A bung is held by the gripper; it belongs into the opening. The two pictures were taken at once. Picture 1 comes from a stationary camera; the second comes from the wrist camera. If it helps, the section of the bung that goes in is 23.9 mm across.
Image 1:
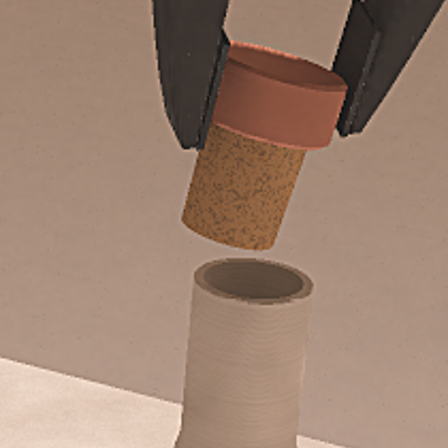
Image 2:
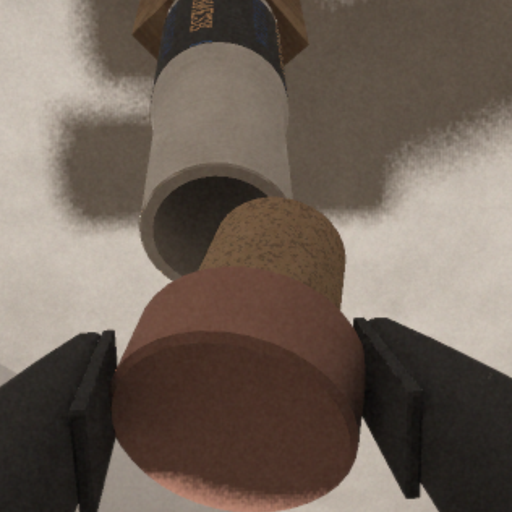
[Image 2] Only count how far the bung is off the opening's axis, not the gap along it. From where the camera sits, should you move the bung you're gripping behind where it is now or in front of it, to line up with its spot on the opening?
Behind
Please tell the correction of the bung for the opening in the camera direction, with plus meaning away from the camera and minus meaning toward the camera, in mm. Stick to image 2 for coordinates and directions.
+5.4 mm
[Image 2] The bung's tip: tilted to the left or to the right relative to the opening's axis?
right
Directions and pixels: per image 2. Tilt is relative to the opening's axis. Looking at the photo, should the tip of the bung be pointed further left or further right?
It should be pointed further left.
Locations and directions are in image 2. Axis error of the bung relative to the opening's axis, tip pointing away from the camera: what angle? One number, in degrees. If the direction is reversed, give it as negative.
1
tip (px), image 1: (227, 231)
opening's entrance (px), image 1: (253, 279)
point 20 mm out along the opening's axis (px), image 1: (261, 202)
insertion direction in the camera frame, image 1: [-0.08, 0.93, 0.35]
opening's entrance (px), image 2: (218, 233)
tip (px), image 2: (279, 255)
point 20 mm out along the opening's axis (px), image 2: (217, 300)
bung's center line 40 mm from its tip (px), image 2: (231, 425)
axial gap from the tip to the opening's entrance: 15.3 mm
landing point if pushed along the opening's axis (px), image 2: (275, 207)
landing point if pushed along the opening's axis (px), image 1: (222, 291)
